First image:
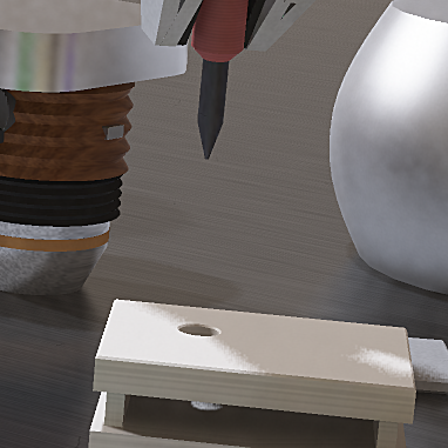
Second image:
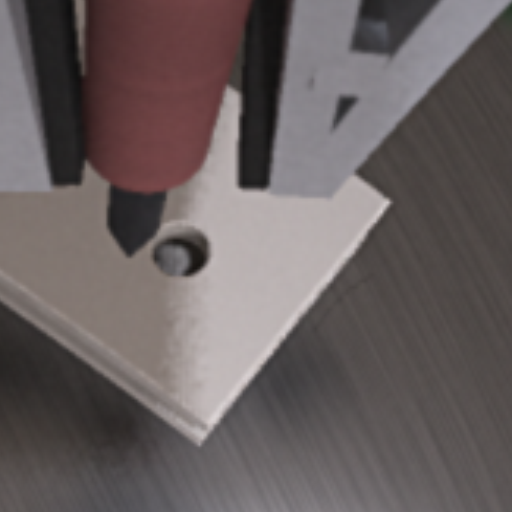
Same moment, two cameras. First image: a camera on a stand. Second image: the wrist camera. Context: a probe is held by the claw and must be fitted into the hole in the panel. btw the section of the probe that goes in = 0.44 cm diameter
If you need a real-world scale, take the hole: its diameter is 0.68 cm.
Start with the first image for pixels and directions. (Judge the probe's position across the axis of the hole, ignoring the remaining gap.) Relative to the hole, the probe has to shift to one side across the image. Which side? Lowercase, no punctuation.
right
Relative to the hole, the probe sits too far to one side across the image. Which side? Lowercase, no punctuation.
left
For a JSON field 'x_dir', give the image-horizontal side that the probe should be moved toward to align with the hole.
right
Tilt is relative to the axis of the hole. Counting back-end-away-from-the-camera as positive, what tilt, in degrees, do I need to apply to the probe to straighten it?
7 degrees
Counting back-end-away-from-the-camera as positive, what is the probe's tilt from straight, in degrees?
-7 degrees
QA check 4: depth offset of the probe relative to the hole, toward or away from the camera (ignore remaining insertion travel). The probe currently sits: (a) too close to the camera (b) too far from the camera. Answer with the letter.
b
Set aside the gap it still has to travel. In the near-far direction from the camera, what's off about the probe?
It's too far from the camera.
